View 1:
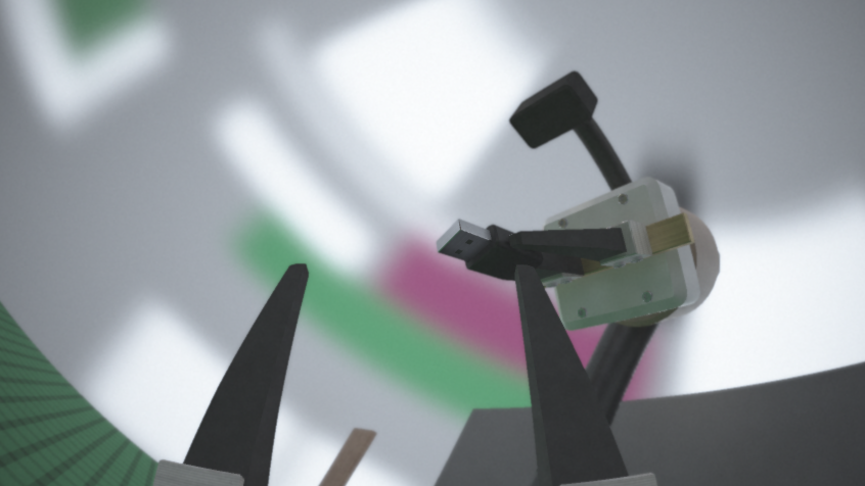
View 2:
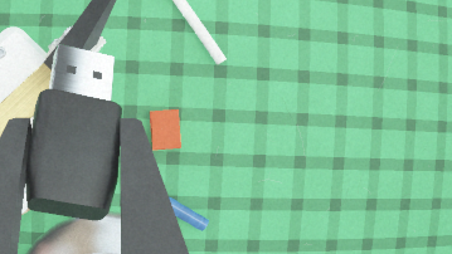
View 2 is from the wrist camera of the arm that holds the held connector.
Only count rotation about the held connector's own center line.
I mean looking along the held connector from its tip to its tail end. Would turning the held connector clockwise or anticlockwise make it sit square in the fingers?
Clockwise

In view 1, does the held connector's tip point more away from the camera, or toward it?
Toward
